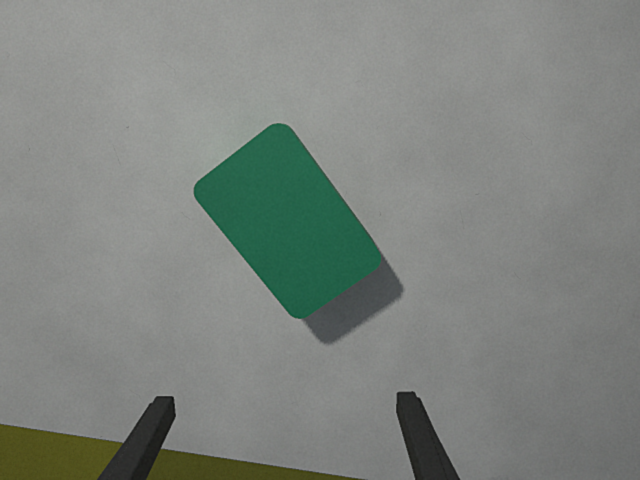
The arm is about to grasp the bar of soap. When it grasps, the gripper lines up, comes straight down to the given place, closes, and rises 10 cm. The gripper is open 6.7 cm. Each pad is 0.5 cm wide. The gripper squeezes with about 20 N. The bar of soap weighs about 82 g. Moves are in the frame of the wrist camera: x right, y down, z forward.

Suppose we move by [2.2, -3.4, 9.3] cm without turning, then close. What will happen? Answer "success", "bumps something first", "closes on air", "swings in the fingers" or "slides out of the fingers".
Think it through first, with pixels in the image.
Open fingertips: [277, 273] and [409, 271]
Their height above the table: 0.9 cm
Way in: a finger hits the bar of soap at [272, 276].
Answer: bumps something first

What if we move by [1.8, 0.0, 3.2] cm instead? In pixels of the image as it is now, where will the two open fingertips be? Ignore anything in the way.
[252, 375] and [431, 371]

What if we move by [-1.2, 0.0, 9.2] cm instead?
[208, 340] and [342, 338]

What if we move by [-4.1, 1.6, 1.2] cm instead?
[61, 441] and [265, 437]
